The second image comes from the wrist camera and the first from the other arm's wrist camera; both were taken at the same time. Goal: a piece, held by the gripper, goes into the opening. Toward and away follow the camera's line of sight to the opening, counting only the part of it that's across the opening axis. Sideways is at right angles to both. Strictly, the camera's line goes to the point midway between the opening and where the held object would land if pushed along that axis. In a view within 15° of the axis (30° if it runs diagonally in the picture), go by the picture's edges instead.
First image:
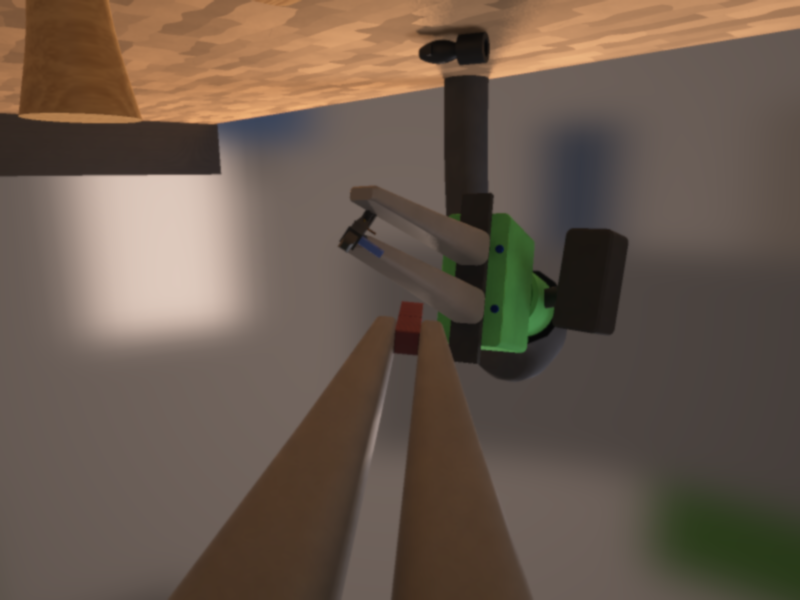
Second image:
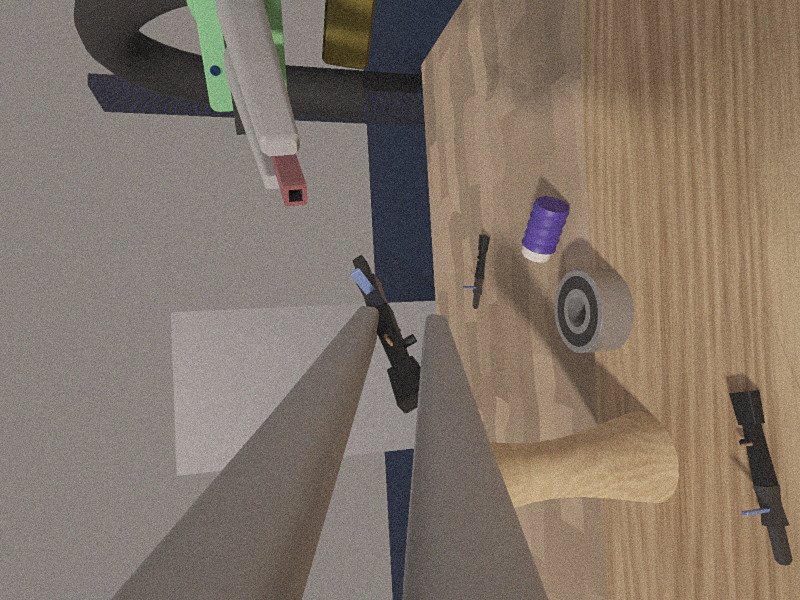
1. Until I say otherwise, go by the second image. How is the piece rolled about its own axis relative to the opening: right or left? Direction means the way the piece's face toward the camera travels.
Left

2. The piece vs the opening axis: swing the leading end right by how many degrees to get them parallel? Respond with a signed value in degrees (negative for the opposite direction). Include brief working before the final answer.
Leading end at [358, 258]
50 mm back along its center line: [406, 375]
If it were straight, that would be at [406, 375]
The difference has a component of 0.0 px left
At about 3.9 px/mm, that's 0.0 / 3.9 = 0.0 mm
Its back end leans asin(0.0 / 50) = 0° that way
Answer: 0

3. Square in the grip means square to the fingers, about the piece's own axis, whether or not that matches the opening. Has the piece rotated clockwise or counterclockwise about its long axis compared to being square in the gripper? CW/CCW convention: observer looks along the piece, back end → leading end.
Counterclockwise

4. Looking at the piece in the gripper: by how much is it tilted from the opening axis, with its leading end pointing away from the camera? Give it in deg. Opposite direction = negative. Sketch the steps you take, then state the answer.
If it were straight, the piece would be seen about 40° from end-on
It's seen about 40° from end-on
Its back end leans 40 - 40 = 0°
Answer: 0

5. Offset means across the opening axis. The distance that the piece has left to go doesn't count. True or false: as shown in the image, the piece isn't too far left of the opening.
True

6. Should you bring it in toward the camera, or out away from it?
In toward the camera

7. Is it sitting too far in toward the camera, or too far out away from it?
Too far out away from it
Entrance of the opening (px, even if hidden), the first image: [411, 312]
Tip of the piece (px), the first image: [344, 246]
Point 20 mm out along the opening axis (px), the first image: [414, 294]
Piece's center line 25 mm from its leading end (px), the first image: [356, 232]
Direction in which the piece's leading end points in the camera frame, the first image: [-0.07, 0.29, -0.95]
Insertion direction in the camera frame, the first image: [-0.07, 0.29, -0.95]
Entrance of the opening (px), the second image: [295, 195]
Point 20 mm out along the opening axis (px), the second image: [308, 235]
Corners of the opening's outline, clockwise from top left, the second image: [288, 190], [302, 188], [302, 200], [289, 202]
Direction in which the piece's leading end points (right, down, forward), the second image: [-0.30, -0.65, 0.70]
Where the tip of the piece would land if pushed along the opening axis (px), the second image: [355, 250]
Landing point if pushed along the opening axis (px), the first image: [342, 249]

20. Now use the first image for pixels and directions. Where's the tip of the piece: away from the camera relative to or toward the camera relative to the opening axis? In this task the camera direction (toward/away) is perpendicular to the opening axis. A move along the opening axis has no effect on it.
Toward

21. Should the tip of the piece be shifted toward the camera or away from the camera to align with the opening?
Away
